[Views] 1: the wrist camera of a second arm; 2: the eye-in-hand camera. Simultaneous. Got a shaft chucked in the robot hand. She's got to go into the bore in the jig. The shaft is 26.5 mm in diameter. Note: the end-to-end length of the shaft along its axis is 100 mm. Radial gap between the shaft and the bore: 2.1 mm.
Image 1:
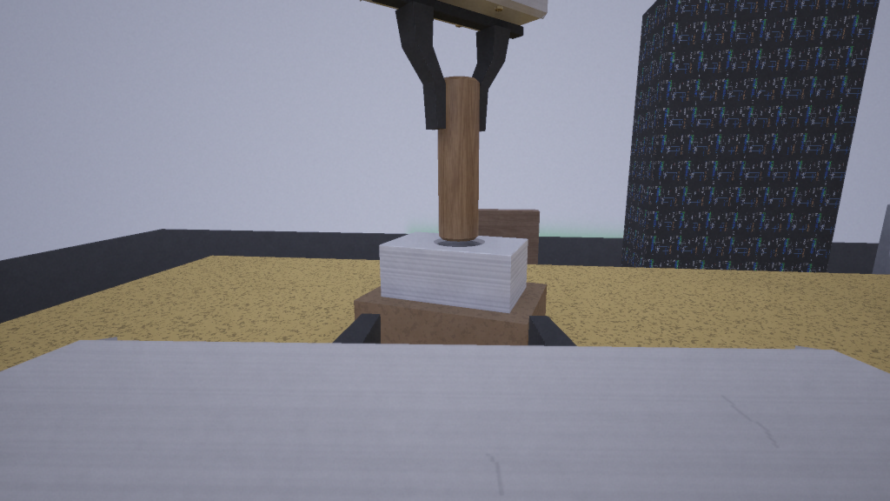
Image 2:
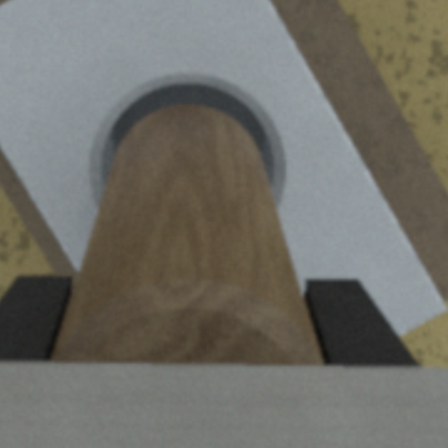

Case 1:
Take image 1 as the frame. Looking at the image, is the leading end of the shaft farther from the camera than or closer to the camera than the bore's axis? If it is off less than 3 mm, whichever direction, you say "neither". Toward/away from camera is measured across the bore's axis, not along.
neither
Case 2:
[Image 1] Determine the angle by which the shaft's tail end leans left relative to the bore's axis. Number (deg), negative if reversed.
0
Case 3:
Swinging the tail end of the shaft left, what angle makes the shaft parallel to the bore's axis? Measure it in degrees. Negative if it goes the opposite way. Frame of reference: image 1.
0
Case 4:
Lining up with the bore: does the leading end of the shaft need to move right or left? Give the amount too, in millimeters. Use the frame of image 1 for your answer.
right, 1 mm
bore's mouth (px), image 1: [459, 241]
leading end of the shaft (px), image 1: [458, 238]
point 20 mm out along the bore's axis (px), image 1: [459, 211]
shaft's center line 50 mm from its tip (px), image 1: [458, 161]
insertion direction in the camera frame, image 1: [0.00, 0.98, 0.21]
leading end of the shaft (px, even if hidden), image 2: [187, 177]
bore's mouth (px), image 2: [187, 171]
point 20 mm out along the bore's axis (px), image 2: [187, 198]
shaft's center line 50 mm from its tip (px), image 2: [187, 263]
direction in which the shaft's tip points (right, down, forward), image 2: [0.00, -0.14, 0.99]
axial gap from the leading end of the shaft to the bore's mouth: 2 mm
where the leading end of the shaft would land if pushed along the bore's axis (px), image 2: [187, 175]
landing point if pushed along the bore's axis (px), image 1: [458, 241]
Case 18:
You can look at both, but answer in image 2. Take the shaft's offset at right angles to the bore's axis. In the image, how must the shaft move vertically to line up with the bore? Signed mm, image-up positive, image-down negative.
+1 mm
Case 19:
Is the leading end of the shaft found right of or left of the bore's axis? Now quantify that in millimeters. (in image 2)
0 mm
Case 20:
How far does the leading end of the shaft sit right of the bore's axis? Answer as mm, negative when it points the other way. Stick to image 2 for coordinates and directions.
0
